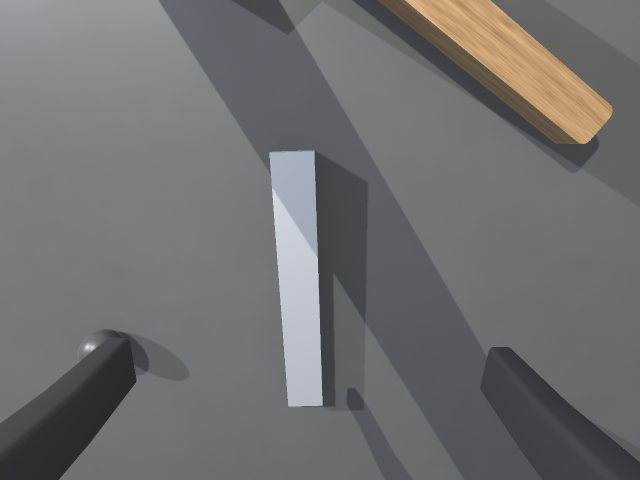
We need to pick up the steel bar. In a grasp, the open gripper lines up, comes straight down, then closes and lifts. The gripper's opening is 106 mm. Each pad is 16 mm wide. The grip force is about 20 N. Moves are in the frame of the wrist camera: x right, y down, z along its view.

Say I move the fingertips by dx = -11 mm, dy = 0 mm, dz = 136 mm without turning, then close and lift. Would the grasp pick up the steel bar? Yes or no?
Yes

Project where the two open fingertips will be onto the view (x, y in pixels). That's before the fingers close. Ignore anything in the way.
[227, 289] and [372, 293]

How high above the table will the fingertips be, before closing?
13 mm
